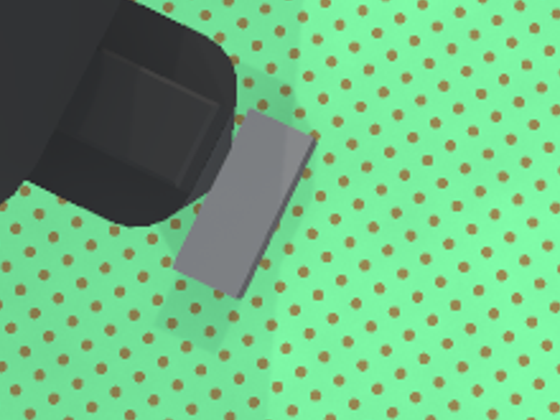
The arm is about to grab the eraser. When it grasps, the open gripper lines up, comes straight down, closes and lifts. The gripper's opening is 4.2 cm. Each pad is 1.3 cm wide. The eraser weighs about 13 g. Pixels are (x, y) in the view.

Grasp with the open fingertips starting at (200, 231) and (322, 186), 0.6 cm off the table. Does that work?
No.
